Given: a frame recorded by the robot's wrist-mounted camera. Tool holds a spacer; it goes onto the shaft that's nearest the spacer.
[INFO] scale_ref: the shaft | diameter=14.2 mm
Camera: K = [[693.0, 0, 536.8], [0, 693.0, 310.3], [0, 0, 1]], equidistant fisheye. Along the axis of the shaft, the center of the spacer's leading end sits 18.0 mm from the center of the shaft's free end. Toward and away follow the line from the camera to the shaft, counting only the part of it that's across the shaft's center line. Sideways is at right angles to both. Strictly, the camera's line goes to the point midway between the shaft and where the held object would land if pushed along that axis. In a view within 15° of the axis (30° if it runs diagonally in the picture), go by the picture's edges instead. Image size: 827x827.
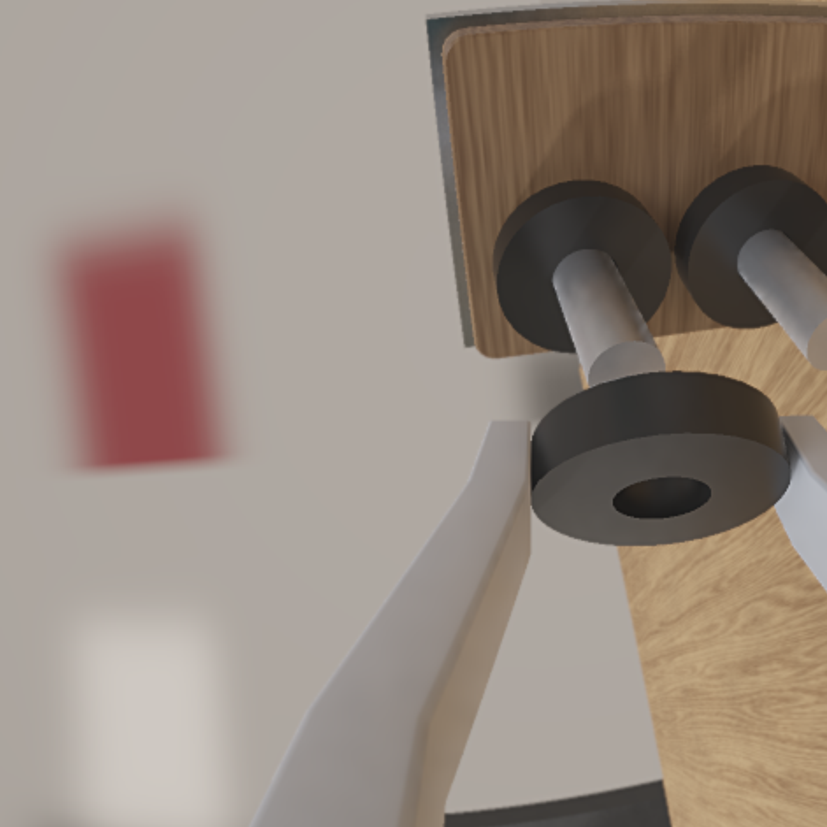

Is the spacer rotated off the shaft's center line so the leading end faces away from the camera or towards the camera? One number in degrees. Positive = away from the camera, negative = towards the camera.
-14
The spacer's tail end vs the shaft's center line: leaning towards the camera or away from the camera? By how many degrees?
Away, 14°
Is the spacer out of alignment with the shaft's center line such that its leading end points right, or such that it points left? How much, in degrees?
Right, 14°
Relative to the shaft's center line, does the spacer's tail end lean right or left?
Left
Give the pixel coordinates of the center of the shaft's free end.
[627, 374]
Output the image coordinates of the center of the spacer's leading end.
[656, 442]
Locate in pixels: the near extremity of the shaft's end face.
[614, 345]
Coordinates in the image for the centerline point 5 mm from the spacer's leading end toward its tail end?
[659, 470]
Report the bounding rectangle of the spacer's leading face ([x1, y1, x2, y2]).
[532, 370, 778, 495]
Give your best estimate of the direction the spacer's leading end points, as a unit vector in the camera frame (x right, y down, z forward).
[0.00, -0.76, 0.65]
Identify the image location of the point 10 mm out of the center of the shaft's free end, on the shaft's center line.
[642, 410]
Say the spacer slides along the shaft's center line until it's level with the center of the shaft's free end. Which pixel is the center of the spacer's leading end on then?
[627, 374]
